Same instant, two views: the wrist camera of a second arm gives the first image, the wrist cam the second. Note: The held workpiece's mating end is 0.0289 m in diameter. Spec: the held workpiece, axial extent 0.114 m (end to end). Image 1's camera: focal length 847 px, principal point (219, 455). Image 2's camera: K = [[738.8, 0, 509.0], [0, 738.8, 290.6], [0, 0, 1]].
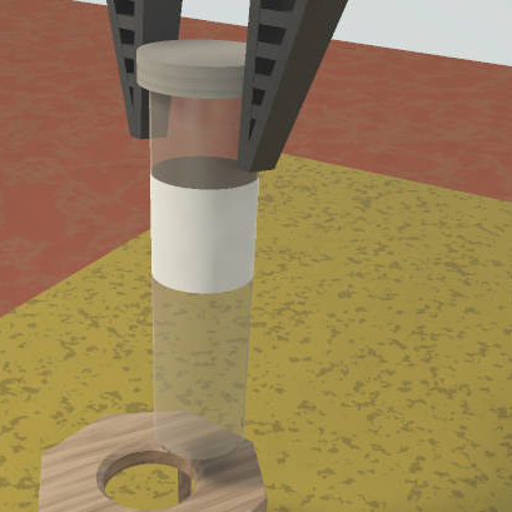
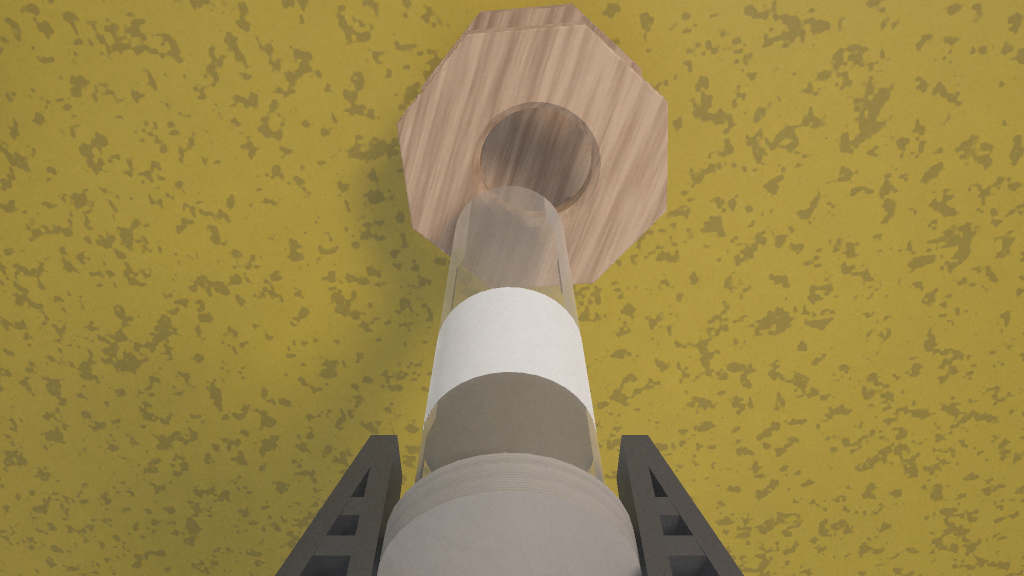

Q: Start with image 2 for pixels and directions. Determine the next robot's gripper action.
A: Swing the held workpiece's rear end 2 degrees toward the camera, pivoting on its tip. Shift the held workpiece 6.8 mm right and 15.7 mm toward the camera. Then push it straight in.
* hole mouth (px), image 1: (150, 474)
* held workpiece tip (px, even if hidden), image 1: (199, 435)
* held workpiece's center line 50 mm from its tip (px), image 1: (202, 292)
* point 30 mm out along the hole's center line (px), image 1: (147, 397)
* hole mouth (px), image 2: (536, 166)
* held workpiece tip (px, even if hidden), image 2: (509, 235)
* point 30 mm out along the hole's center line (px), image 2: (537, 204)
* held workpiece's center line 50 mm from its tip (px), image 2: (509, 334)
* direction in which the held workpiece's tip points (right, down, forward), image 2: [0.00, -0.47, 0.88]
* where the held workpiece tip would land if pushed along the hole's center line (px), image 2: (510, 221)
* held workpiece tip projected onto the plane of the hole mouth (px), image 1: (198, 462)
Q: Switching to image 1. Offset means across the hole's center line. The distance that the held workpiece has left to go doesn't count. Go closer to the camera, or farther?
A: Closer.
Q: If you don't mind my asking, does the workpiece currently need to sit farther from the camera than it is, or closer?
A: closer
